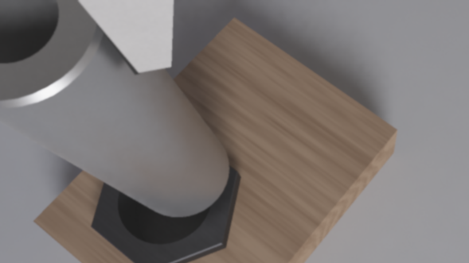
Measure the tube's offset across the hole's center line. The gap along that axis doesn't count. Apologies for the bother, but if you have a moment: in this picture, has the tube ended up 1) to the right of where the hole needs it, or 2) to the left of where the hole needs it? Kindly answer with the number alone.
1
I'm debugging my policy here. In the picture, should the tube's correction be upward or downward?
Downward
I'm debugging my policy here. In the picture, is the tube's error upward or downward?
Upward
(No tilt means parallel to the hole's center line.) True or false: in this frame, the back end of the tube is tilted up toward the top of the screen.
False
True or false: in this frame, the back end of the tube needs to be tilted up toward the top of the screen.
True
